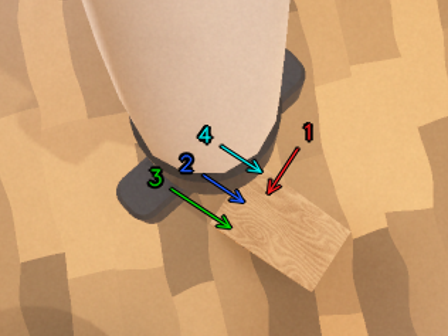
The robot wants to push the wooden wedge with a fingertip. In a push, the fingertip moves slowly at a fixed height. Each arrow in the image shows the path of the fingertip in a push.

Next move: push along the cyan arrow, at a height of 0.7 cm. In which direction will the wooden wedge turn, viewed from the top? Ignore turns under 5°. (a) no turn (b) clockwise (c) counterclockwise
b
